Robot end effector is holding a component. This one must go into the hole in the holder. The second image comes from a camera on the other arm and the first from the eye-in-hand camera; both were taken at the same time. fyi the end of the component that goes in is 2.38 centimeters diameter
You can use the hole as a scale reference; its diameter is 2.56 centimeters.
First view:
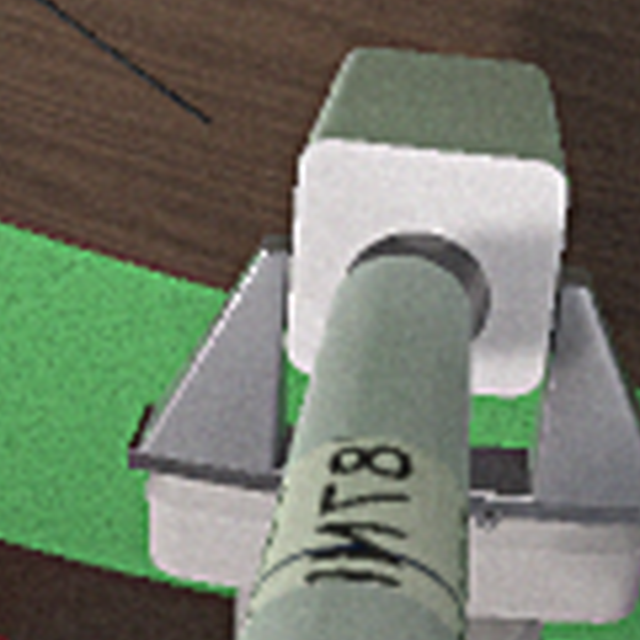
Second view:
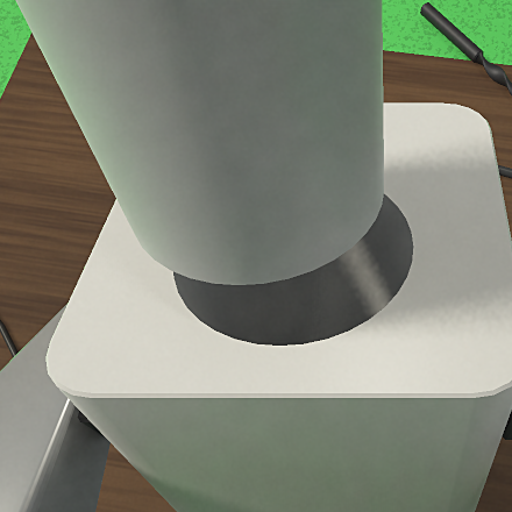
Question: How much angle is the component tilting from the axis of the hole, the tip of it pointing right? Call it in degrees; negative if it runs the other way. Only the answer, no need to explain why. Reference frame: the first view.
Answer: 0
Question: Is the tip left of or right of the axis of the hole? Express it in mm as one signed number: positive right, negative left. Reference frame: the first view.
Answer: -2
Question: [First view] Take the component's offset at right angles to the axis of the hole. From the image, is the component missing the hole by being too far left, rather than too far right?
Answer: Yes
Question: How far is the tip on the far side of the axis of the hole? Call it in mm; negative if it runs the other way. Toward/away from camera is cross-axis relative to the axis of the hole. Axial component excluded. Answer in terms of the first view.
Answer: 0
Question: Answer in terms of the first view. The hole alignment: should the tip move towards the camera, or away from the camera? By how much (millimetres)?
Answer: 0 mm
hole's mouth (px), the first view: (416, 298)
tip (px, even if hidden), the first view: (400, 316)
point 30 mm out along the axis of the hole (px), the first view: (406, 378)
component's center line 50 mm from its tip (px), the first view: (379, 471)
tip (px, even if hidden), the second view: (261, 197)
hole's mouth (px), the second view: (295, 246)
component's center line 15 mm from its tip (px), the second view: (226, 47)
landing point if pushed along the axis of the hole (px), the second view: (274, 248)
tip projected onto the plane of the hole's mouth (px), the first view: (403, 299)
